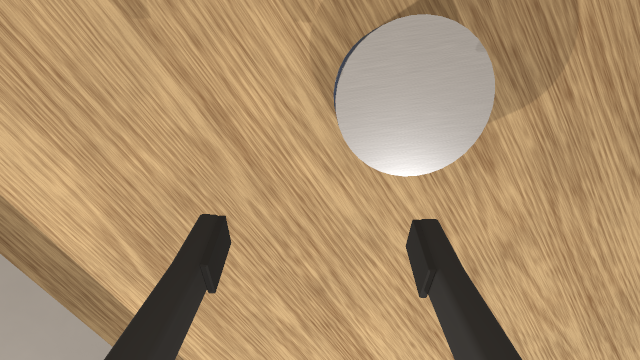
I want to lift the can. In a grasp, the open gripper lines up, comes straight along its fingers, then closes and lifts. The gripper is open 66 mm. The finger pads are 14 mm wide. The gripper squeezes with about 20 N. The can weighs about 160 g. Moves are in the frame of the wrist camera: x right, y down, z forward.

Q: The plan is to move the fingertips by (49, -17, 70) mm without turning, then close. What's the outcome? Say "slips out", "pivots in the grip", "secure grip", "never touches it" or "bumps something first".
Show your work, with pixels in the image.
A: Open fingertips: (346, 182) and (458, 184)
Their height above the table: 36 mm
Way in: clear.
Between the pads: nothing. They close 2 mm short of it.
Answer: never touches it
